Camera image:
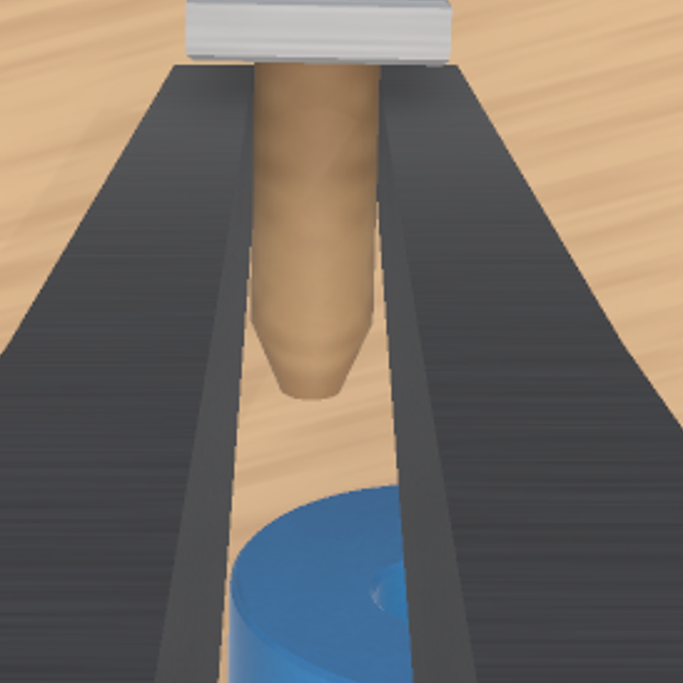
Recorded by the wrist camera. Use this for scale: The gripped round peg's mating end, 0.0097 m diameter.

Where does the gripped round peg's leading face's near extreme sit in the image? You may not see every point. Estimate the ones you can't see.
[308, 400]
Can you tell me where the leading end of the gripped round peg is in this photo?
[310, 388]
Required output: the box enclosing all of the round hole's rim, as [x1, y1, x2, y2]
[375, 560, 511, 625]
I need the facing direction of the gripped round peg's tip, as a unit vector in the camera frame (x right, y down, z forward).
[-0.02, 0.98, 0.20]
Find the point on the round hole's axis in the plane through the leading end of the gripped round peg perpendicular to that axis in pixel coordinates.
[453, 383]
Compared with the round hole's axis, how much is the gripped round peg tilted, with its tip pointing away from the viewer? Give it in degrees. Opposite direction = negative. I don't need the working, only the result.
1
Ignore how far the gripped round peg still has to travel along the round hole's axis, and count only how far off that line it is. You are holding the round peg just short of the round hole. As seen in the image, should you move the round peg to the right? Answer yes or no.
Yes
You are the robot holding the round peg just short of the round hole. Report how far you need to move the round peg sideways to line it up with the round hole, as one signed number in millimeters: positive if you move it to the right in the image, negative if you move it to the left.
+11.5 mm
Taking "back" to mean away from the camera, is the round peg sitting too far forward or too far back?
too far forward
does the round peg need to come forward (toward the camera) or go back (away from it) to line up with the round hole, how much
back, 2.8 mm
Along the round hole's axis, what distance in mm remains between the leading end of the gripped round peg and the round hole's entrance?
18.2 mm
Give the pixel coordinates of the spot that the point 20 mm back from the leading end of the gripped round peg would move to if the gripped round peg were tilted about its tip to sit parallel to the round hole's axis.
[317, 143]
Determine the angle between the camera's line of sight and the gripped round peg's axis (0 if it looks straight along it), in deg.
68°
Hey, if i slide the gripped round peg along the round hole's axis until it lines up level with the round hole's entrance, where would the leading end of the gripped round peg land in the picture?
[303, 600]
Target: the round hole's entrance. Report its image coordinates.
[443, 591]
